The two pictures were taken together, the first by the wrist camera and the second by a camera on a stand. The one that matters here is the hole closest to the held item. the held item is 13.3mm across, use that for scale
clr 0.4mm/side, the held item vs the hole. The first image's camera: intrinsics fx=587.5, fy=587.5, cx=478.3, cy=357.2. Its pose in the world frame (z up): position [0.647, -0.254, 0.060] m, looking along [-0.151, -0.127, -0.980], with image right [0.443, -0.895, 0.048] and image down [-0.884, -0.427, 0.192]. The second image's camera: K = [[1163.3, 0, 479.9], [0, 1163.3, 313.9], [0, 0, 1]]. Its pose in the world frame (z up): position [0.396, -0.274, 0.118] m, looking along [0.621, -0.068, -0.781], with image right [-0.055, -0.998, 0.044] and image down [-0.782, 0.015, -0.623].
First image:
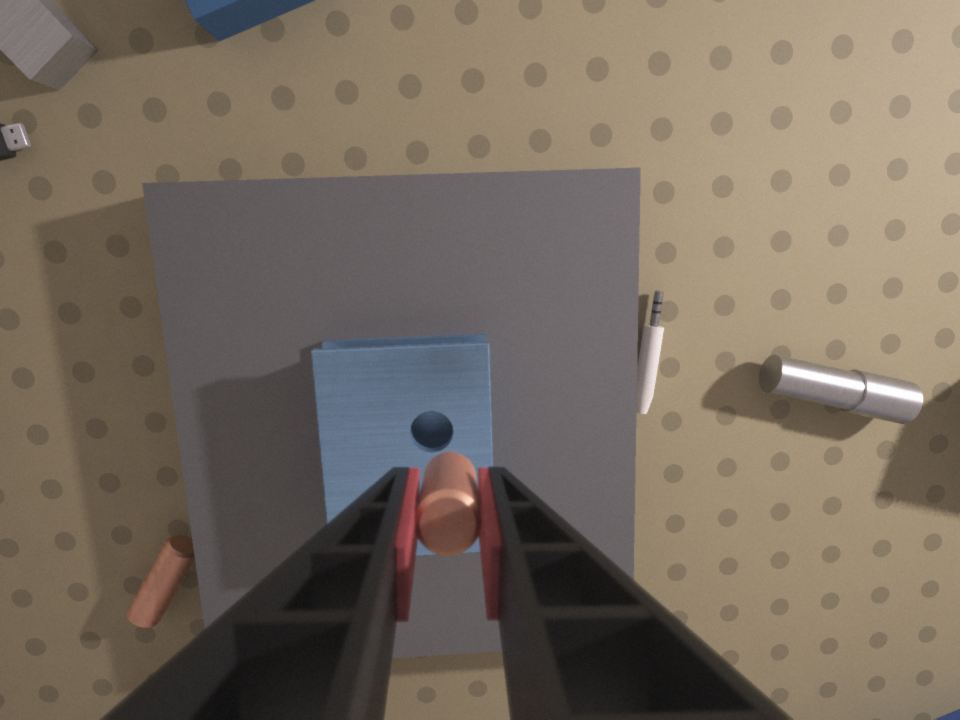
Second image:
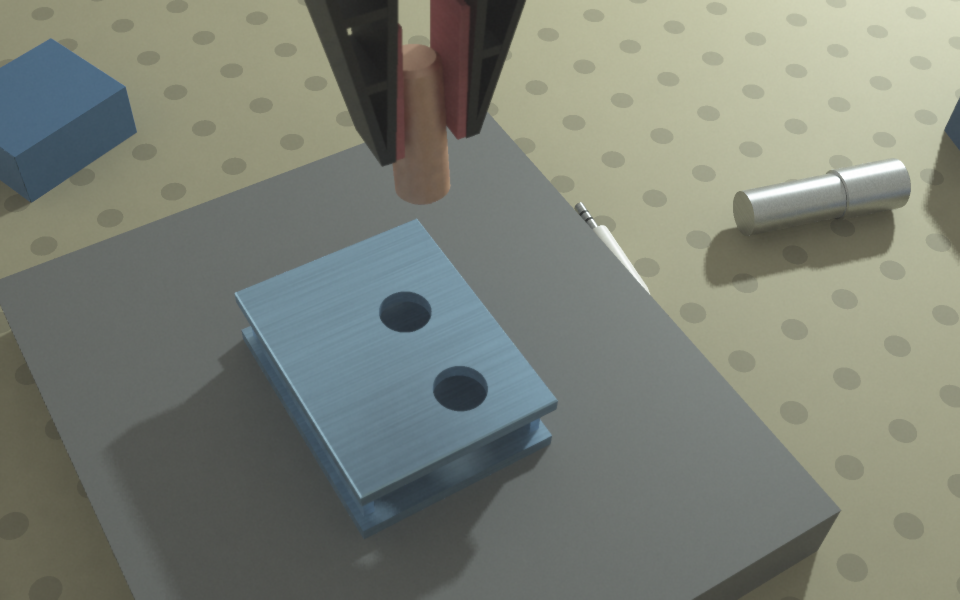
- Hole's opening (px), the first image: (431, 431)
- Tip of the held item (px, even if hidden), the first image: (450, 476)
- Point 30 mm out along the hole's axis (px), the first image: (428, 466)
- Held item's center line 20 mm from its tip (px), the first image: (449, 498)
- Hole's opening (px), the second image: (405, 311)
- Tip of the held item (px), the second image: (423, 190)
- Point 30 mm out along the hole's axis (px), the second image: (404, 235)
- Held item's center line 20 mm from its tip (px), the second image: (417, 122)
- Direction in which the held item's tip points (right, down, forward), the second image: [0.03, 0.71, 0.70]
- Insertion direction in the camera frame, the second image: [-0.04, 0.62, 0.78]
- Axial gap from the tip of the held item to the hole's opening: 0.041 m
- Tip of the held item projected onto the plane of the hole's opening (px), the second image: (422, 299)
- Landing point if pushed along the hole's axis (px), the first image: (450, 426)
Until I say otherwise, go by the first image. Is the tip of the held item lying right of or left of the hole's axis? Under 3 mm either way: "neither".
Right
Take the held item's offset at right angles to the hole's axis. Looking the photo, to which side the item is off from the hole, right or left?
Right
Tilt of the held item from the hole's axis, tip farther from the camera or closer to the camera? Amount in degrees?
8 deg farther
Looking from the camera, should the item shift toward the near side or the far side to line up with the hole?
Far side
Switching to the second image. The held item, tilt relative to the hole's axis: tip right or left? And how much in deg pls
4 deg right
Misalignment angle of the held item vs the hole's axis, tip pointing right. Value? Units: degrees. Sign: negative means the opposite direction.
4
